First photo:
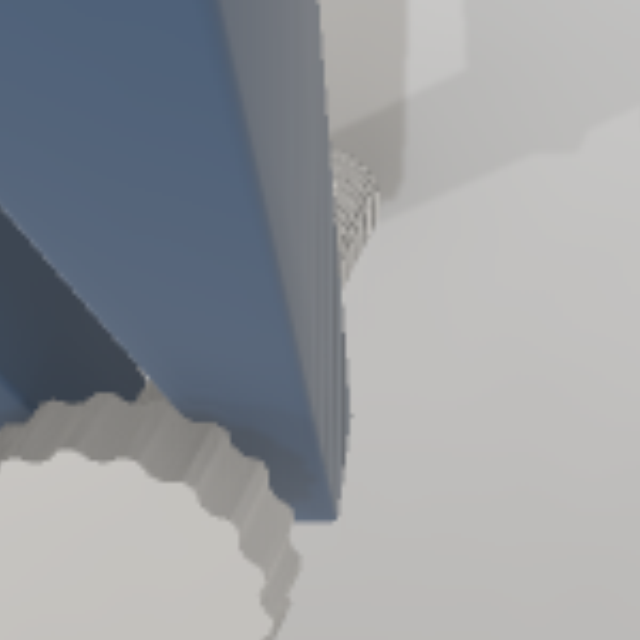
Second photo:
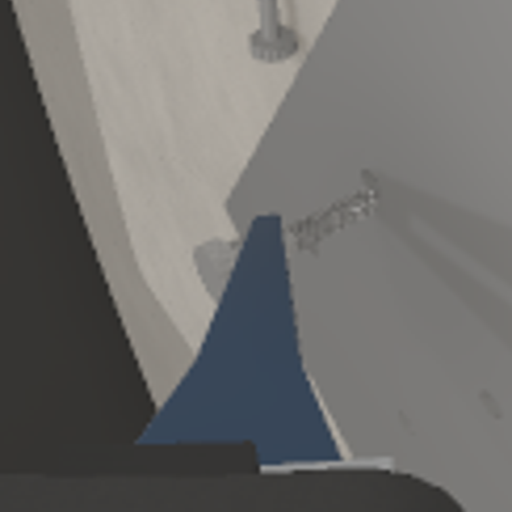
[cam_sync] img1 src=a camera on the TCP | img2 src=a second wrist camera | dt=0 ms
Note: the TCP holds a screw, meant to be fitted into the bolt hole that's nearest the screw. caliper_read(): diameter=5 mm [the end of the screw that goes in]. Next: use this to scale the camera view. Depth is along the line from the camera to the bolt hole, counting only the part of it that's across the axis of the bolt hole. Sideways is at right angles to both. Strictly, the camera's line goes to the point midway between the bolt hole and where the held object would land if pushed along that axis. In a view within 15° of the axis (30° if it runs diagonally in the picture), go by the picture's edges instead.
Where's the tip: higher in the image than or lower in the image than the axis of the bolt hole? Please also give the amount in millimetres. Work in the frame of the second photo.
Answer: 2.6 mm lower
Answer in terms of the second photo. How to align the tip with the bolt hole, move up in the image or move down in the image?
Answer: up
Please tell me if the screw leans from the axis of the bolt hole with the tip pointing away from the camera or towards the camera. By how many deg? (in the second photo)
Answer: 4° away
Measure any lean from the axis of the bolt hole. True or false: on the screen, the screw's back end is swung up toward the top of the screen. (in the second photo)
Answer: False
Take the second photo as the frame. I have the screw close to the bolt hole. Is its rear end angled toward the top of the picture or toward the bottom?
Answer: Bottom
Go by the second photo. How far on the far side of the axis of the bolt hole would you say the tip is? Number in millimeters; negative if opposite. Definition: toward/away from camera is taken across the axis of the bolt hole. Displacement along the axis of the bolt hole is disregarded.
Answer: 2.1
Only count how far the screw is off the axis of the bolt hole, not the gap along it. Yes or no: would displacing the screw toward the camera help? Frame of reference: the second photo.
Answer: Yes
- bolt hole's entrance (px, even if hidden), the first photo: (258, 190)
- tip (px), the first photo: (328, 195)
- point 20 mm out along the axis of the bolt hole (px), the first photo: (144, 434)
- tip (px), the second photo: (369, 200)
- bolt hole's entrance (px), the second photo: (370, 183)
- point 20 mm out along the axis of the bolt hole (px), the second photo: (275, 226)
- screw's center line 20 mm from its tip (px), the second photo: (278, 245)
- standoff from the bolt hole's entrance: 0.7 mm
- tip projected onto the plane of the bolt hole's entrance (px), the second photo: (372, 198)
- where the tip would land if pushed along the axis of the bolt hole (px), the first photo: (331, 188)
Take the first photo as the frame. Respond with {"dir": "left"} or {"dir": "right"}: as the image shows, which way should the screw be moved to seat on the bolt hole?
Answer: {"dir": "left"}
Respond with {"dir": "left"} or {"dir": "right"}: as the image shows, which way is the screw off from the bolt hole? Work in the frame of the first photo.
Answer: {"dir": "right"}
